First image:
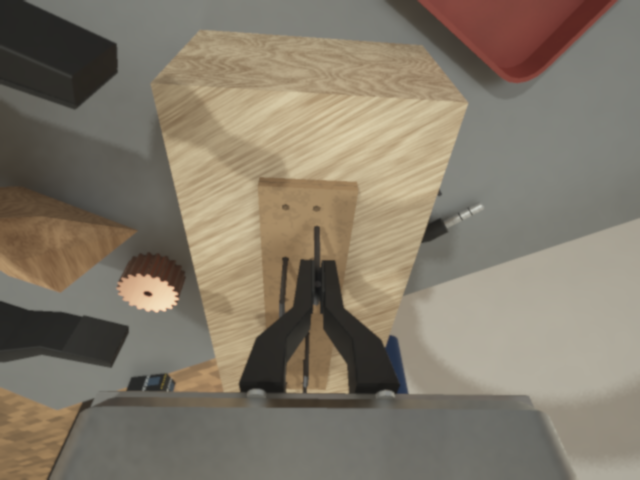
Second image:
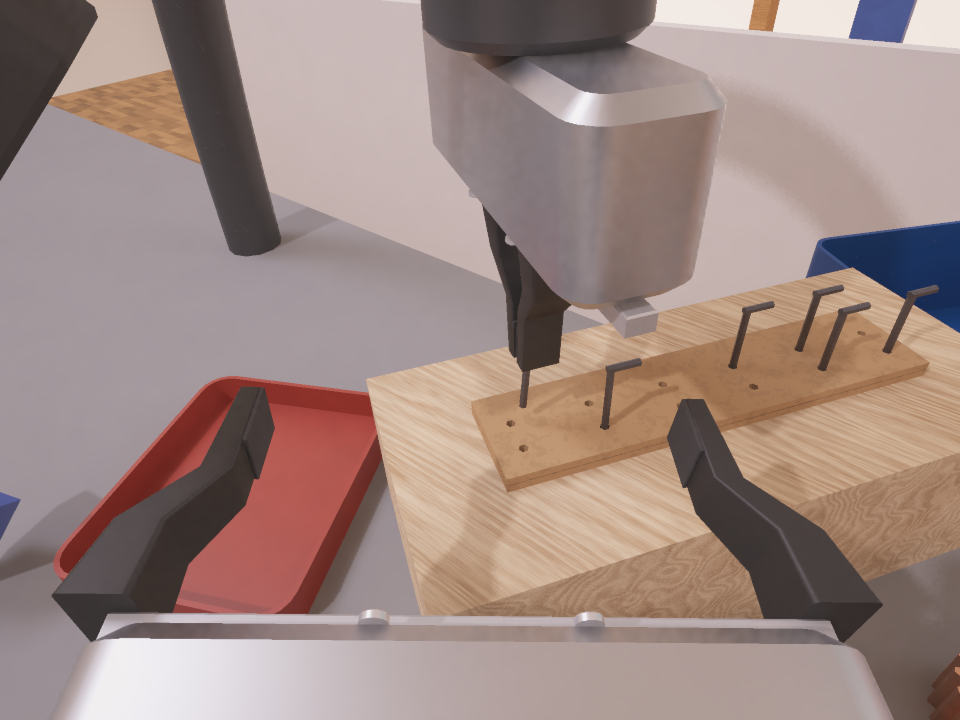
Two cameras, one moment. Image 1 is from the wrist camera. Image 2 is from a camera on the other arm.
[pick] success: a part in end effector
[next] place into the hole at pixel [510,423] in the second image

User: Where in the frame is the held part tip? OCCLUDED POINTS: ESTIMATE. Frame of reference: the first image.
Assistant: (316, 227)

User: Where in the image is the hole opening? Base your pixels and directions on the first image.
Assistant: (316, 208)

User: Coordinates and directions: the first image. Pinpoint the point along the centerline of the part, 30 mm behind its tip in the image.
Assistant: (317, 282)

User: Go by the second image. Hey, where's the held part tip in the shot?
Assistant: (522, 406)

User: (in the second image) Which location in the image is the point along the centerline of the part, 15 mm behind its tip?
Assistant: (526, 374)

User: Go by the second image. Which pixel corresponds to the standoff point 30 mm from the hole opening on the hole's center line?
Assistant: (509, 362)

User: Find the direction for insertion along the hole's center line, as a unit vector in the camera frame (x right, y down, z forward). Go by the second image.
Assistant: [0.05, 0.78, 0.62]

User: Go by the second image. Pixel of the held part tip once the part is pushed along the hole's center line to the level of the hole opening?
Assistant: (522, 419)

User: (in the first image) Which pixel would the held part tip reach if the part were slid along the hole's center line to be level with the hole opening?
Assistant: (316, 217)

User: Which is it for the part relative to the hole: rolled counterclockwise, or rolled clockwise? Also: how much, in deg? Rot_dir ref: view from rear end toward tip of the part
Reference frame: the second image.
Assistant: Can't tell exactly from this view: probably between 29° clockwise and 6° counterclockwise. A closer look or another angle would help.

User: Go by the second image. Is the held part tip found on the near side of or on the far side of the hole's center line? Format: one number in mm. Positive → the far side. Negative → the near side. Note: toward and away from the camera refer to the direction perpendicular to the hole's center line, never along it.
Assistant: 2.0

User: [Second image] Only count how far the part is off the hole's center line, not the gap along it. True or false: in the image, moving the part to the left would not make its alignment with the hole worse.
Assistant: True

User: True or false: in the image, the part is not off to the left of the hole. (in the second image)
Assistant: True

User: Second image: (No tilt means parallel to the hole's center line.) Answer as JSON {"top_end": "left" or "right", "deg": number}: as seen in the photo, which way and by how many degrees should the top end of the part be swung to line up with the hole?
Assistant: {"top_end": "left", "deg": 5}

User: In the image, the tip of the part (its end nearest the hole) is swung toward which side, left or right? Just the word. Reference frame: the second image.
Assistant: left

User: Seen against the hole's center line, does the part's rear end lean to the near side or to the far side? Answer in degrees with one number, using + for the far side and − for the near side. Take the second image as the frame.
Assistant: 2
